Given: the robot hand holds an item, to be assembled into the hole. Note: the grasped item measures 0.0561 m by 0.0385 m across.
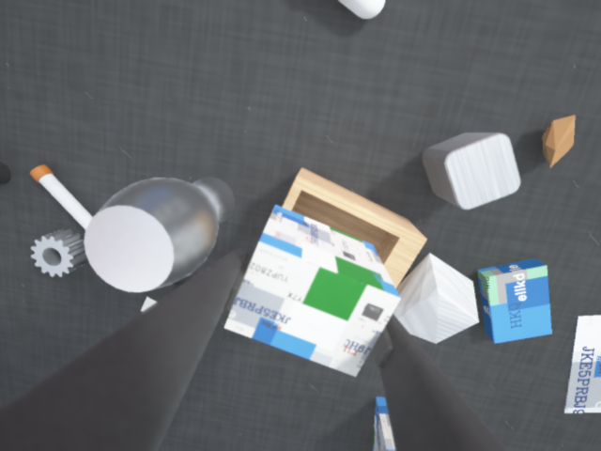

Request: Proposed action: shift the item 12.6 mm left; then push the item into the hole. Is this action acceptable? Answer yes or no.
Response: No. That move goes the wrong way. Swing the item's tail end 2.1 degrees left, pivoting on its leading end. Turn it 2.7 degrees clockwise, as seen from its tail end. Move the item 12.6 mm right. Then guide it straight in.
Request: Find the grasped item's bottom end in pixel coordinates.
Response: [310, 256]
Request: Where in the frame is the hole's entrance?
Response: [333, 247]
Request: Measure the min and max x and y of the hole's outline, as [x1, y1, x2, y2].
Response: [269, 189, 400, 300]
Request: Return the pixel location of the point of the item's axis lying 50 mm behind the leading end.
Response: [310, 303]
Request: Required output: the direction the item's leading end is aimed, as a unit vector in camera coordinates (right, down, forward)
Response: [0.03, -0.29, 0.96]
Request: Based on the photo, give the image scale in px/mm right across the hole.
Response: 1.8
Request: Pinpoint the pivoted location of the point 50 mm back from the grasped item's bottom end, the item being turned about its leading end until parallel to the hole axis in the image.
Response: [305, 301]
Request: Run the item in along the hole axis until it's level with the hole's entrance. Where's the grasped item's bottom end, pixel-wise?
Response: [311, 249]
